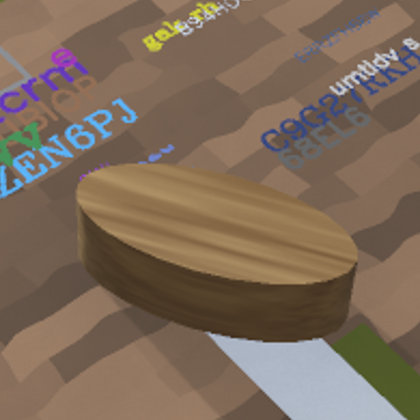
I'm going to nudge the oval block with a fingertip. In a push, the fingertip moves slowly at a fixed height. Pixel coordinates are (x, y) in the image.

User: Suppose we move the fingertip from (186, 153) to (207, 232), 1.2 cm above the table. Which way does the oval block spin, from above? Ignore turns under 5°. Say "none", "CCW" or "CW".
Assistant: none
